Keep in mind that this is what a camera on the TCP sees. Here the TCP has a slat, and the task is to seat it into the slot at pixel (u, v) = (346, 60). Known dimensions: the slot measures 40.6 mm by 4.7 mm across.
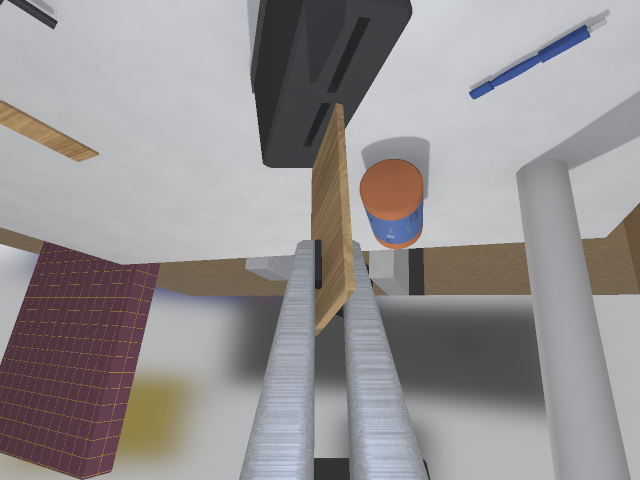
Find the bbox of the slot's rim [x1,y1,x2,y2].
[326, 17, 370, 93]
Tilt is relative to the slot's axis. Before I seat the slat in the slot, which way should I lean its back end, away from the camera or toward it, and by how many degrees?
Away from the camera, by 20 degrees.
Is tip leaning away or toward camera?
away
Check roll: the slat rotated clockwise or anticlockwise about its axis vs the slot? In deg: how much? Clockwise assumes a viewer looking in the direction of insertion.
1° clockwise
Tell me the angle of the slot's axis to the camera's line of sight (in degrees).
48
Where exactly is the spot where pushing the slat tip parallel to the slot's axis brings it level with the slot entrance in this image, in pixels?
(317, 90)
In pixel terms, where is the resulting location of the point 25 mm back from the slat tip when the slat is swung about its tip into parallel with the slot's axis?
(334, 190)
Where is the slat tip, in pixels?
(325, 140)
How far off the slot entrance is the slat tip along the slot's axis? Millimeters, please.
27 mm
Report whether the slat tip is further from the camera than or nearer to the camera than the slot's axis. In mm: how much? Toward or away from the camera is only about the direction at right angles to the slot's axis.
14 mm further
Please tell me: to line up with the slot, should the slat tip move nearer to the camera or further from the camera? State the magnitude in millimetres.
14 mm nearer
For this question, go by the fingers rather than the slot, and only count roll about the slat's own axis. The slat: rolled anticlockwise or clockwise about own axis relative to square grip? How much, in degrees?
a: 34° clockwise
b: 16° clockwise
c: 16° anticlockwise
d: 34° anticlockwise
b
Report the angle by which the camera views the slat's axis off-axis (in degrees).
39
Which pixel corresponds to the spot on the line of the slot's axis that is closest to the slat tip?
(357, 114)
